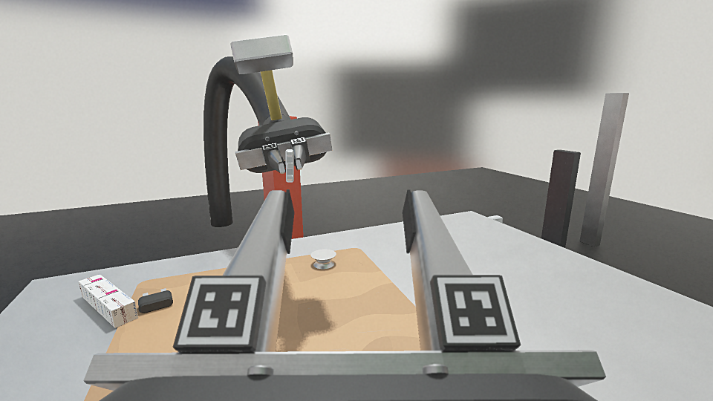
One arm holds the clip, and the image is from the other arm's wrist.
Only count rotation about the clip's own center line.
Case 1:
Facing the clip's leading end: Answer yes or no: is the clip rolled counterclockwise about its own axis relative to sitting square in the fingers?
no

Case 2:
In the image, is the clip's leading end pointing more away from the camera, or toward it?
toward
